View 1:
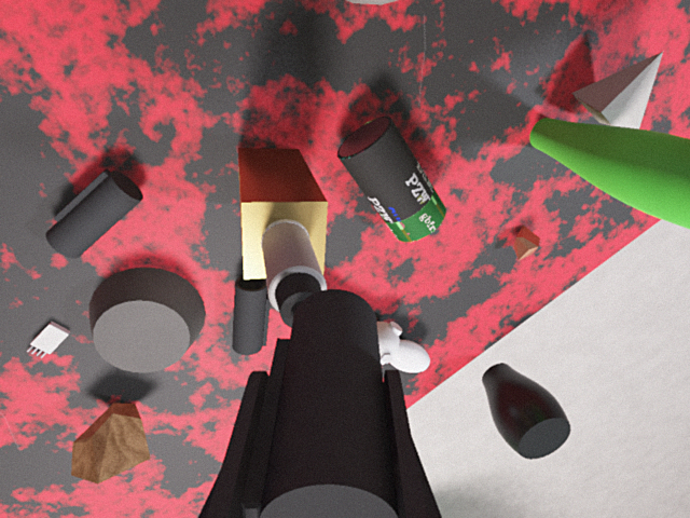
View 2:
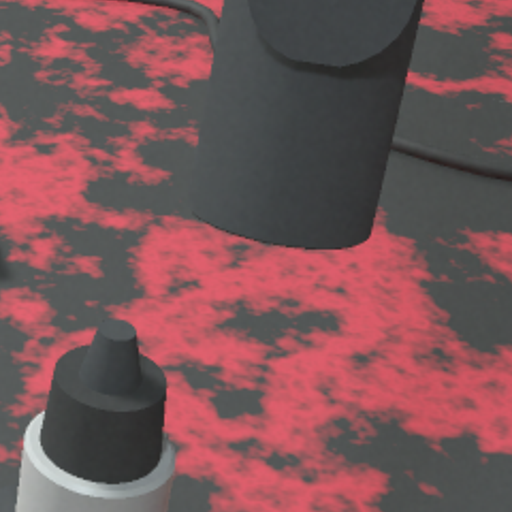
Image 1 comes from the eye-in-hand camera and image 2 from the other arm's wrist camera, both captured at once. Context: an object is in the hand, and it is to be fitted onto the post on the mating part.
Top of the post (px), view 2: (117, 329)
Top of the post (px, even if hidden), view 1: (306, 325)

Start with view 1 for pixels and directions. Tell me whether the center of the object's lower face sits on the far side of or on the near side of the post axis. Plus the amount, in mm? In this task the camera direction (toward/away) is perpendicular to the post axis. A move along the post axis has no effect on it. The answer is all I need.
13.6 mm to the near side

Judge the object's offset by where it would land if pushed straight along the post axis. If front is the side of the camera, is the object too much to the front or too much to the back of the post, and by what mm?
Too much to the front, 13.6 mm.
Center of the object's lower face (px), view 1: (334, 323)
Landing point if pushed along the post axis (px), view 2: (244, 374)
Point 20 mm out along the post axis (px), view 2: (139, 180)
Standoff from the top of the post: 20.4 mm

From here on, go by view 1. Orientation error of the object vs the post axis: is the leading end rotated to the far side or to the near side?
Far side

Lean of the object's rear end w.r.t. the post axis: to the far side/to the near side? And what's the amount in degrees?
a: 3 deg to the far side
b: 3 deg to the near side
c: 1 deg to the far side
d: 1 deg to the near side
b
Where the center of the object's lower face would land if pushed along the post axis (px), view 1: (318, 278)
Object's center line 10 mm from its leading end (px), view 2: (295, 127)

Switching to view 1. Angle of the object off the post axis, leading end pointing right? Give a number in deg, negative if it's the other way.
12
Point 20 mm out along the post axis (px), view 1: (319, 375)
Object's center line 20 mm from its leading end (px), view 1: (332, 389)
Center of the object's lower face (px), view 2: (276, 218)
